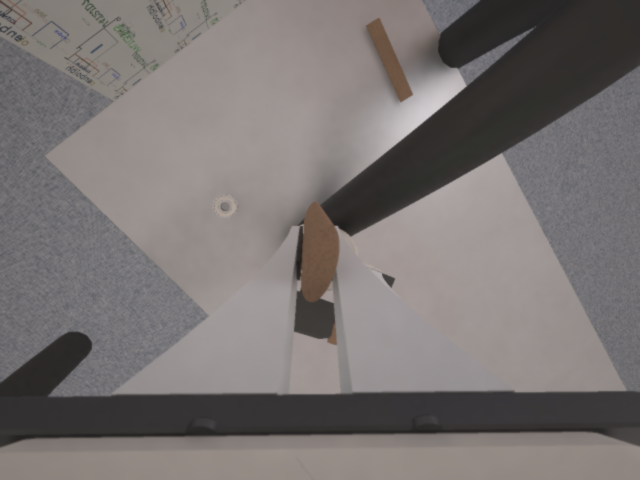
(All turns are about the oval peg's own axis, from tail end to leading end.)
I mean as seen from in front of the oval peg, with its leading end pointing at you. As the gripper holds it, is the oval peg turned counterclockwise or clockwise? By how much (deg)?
Counterclockwise, 14.4°
